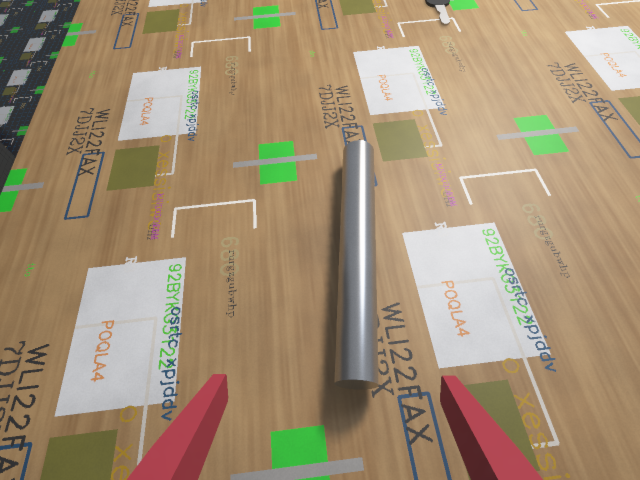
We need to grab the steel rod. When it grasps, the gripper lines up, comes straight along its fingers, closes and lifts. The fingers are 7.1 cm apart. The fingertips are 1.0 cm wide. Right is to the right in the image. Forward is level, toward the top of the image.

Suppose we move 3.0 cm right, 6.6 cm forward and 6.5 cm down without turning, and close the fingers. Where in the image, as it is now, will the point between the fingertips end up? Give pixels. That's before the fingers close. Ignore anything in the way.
(384, 288)

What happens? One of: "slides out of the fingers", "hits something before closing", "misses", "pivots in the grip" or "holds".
holds

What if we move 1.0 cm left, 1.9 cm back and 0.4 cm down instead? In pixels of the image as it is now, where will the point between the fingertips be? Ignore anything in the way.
(301, 453)

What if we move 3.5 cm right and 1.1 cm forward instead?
(434, 352)
